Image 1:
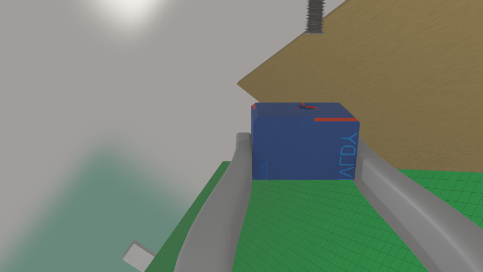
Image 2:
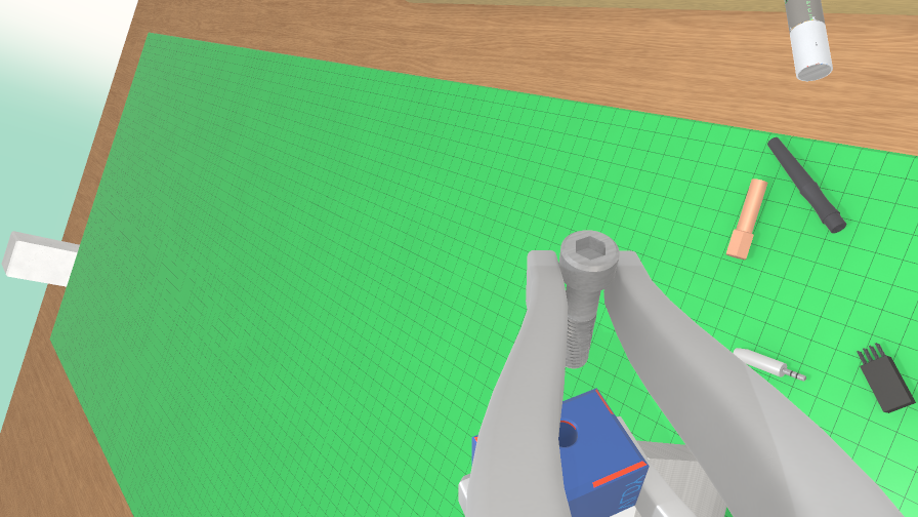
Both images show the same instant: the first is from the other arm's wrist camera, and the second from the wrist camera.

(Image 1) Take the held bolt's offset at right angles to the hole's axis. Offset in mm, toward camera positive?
-4.3 mm
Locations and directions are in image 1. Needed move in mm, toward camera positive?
4.3 mm
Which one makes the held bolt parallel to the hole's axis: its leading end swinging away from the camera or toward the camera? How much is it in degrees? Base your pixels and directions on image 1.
0 deg
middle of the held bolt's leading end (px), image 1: [314, 33]
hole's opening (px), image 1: [307, 106]
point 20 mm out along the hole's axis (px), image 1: [310, 57]
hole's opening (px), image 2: [562, 432]
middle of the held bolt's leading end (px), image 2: [572, 356]
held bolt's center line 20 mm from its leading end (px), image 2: [580, 304]
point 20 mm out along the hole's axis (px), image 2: [570, 391]
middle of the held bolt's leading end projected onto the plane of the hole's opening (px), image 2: [561, 418]
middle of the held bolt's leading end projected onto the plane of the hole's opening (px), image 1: [310, 104]
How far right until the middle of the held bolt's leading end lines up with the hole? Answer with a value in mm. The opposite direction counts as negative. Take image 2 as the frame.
1.0
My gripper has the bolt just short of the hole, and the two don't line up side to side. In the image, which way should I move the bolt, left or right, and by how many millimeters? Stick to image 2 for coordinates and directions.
Right, 1.0 mm
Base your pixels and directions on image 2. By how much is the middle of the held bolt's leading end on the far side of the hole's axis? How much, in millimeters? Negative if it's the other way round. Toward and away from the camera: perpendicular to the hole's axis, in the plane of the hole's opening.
4.3
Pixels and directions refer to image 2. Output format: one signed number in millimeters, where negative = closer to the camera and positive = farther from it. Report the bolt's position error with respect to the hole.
4.3
